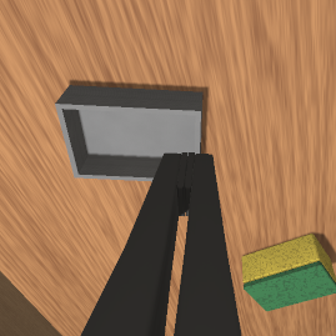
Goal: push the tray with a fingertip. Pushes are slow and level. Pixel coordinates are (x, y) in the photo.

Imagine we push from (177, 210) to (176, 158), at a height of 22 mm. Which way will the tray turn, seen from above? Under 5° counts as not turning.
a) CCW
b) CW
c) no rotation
a
